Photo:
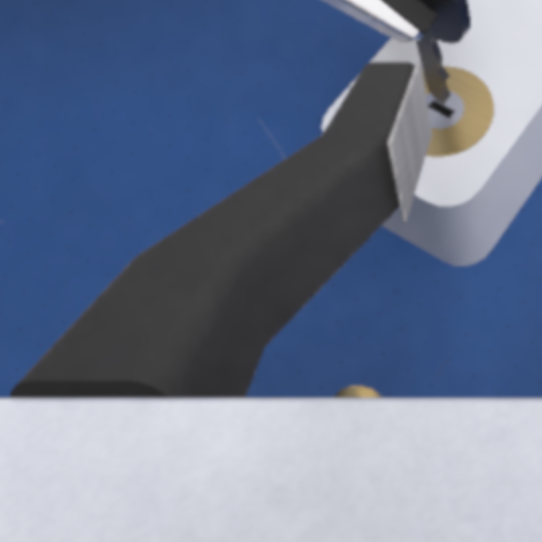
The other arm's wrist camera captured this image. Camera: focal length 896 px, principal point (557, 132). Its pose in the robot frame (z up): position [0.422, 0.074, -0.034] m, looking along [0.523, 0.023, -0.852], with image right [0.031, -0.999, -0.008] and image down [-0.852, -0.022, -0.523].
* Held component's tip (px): (443, 99)
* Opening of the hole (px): (441, 109)
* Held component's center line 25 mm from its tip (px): (430, 46)
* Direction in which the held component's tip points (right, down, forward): [0.02, 0.51, 0.86]
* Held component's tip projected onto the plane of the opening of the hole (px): (445, 112)
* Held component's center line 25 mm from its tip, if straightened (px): (431, 45)
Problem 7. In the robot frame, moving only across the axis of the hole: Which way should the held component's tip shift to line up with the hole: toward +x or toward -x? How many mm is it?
+x, 1.0 mm
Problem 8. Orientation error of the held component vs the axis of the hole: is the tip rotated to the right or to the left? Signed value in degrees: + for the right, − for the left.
1
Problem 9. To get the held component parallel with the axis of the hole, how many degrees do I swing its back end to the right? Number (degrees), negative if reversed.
1
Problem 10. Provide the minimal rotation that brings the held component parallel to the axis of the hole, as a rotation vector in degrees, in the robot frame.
[1, 1, 0]
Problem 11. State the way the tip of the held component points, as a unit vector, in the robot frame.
[0.02, -0.01, -1.00]
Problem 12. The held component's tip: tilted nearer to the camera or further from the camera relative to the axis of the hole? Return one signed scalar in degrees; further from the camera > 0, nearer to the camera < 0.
1
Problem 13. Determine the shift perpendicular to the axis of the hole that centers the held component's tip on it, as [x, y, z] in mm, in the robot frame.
[1.0, 1.4, 0.0]
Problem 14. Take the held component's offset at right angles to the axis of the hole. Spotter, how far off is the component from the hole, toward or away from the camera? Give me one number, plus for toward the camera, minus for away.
+1.3 mm
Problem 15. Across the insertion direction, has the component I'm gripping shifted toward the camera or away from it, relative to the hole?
It has shifted toward the camera.
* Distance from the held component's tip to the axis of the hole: 1.7 mm
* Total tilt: 1 degree
